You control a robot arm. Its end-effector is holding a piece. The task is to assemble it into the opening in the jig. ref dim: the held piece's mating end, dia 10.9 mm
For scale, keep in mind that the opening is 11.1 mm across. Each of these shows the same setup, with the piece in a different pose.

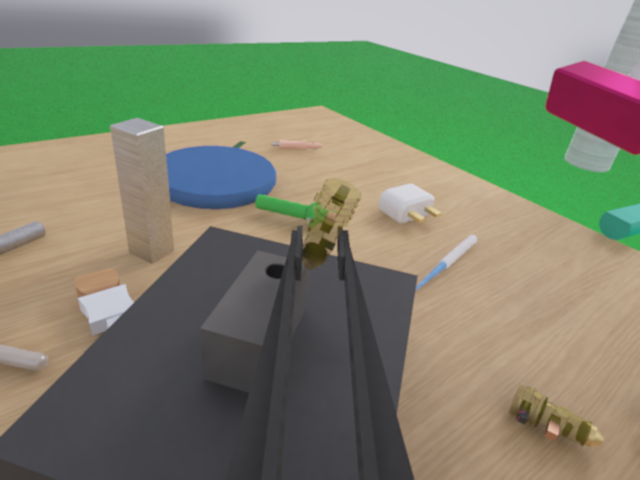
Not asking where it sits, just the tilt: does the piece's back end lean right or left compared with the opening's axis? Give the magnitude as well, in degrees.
15° right
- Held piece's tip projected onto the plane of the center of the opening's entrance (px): [308, 269]
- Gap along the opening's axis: 0.002 m

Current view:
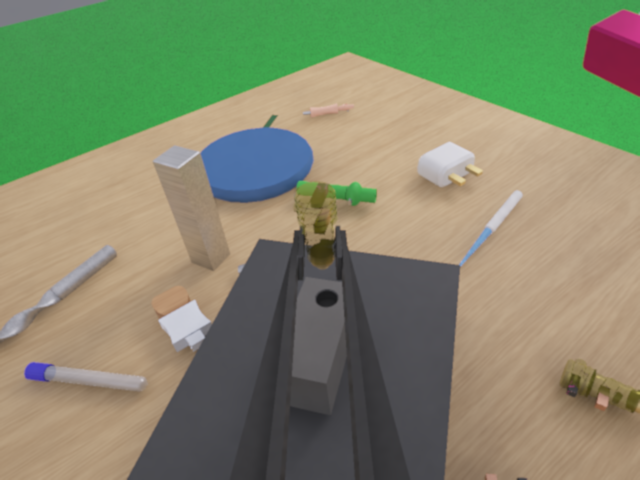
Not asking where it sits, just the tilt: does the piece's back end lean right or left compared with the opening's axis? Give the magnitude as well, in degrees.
0°
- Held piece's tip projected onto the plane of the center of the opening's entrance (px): [326, 298]
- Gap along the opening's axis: 0.023 m

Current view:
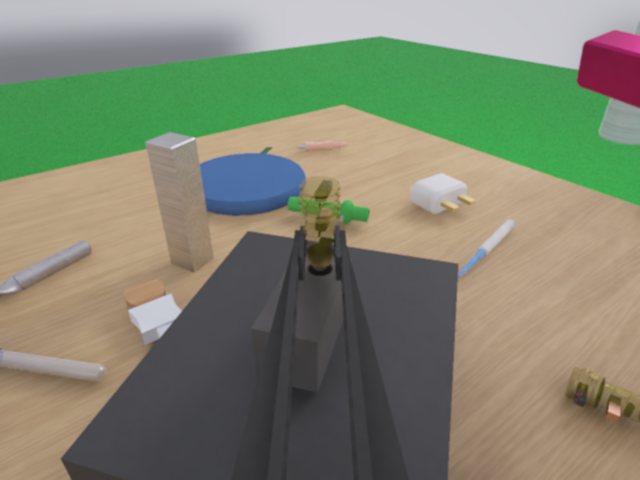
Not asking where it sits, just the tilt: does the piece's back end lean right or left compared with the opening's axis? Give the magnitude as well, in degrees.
0°
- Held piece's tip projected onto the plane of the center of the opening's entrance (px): [320, 268]
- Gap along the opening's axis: 0.000 m

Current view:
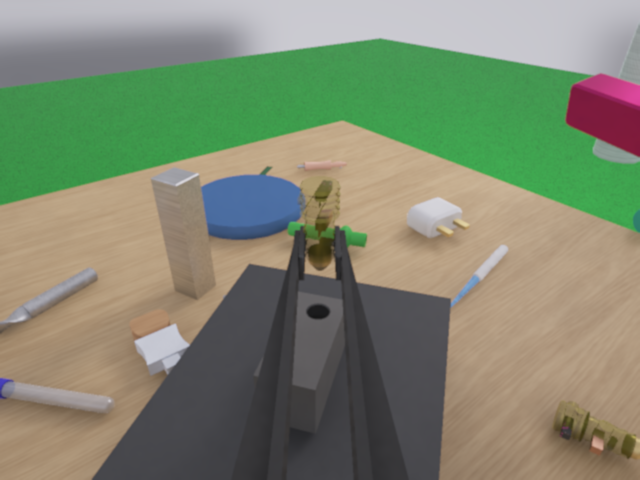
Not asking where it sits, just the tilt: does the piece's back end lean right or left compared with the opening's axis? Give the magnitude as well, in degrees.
0°
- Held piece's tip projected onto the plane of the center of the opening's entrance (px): [320, 308]
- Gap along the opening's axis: 0.025 m

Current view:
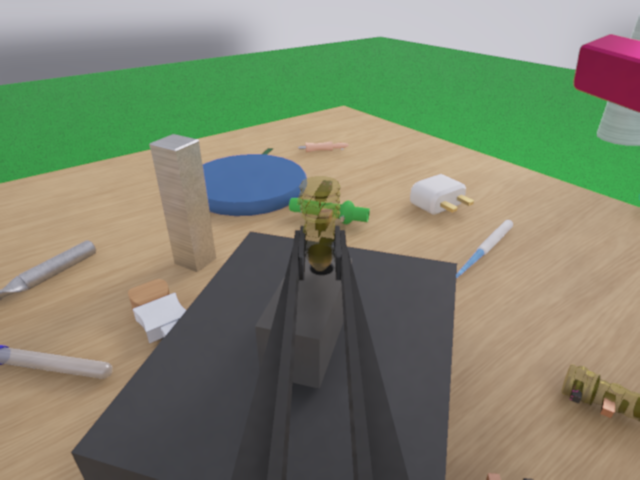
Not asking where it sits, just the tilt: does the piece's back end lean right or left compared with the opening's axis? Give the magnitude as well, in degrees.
0°
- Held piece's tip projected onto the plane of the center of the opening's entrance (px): [320, 273]
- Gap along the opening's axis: 0.003 m
